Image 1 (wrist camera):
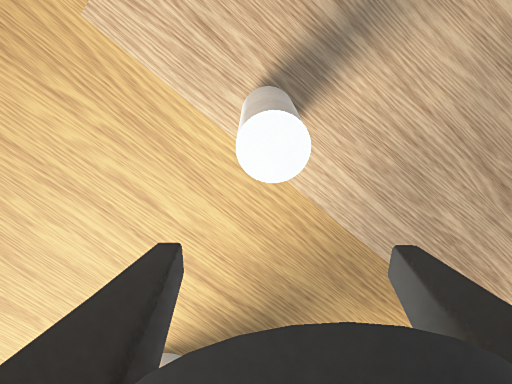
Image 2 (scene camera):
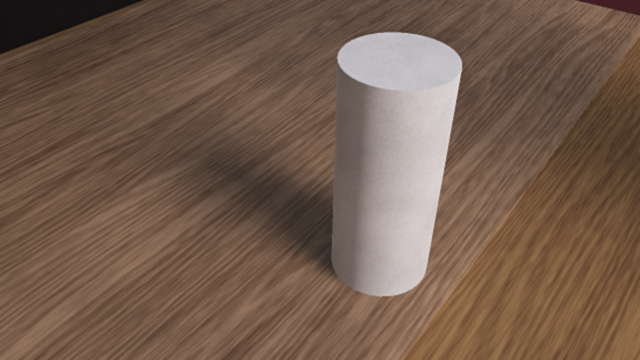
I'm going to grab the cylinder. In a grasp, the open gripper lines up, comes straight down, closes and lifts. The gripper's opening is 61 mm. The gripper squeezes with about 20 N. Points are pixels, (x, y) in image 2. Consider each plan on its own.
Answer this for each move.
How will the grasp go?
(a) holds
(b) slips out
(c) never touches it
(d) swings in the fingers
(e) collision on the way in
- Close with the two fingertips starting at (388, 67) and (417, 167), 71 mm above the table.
a
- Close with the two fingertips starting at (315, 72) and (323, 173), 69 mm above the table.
b
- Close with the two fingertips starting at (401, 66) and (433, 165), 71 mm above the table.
a
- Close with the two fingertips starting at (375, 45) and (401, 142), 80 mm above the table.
a
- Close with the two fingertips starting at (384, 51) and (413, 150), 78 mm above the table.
a
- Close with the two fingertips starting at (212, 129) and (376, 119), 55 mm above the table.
e
